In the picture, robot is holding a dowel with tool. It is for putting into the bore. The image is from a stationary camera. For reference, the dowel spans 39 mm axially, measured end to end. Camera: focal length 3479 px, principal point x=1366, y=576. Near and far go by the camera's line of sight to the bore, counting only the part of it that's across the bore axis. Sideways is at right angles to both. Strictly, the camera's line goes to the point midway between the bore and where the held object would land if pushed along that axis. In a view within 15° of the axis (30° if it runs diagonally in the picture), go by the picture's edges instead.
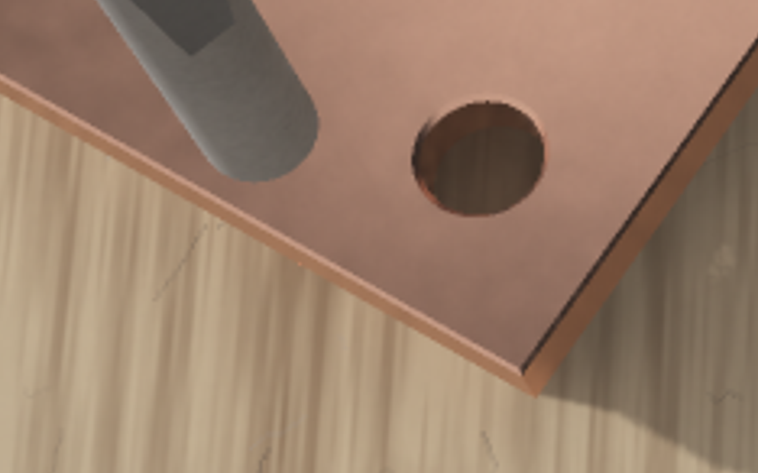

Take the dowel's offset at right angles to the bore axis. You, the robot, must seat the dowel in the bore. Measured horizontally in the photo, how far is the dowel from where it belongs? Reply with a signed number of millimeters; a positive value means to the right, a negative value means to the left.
-14.5 mm

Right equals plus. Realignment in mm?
14.5 mm

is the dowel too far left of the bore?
yes

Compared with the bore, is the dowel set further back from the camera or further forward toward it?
Further forward

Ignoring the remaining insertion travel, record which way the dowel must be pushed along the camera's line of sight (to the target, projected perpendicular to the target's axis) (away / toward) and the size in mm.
Away, 2.5 mm

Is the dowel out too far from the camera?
No
